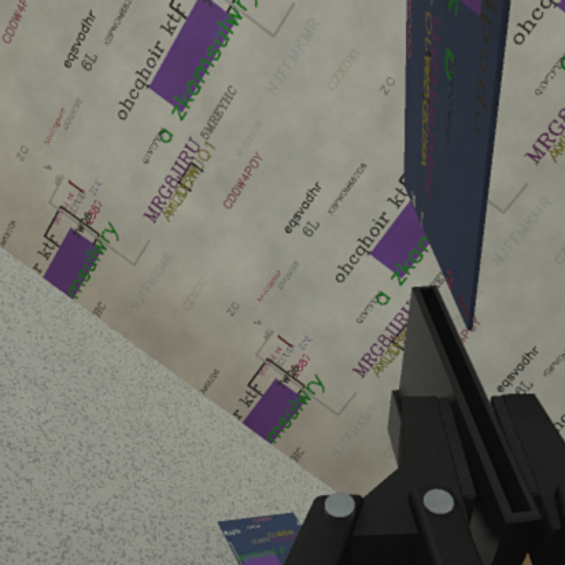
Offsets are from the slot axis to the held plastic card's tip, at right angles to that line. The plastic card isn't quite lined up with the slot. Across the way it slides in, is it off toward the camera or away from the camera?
away
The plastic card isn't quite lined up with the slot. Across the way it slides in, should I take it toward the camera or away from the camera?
toward
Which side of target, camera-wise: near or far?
Far.
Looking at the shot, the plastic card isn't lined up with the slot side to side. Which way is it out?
Left
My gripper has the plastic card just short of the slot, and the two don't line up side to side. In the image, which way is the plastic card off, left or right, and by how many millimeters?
Left, 11 mm
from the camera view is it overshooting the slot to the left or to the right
to the left
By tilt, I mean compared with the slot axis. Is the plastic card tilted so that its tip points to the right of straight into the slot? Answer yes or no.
yes
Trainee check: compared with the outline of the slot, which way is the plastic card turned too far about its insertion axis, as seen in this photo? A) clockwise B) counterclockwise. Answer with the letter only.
A
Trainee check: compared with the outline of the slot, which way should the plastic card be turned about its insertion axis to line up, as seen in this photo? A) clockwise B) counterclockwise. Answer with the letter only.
B
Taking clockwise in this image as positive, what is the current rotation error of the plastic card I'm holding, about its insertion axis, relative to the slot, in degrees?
+2°
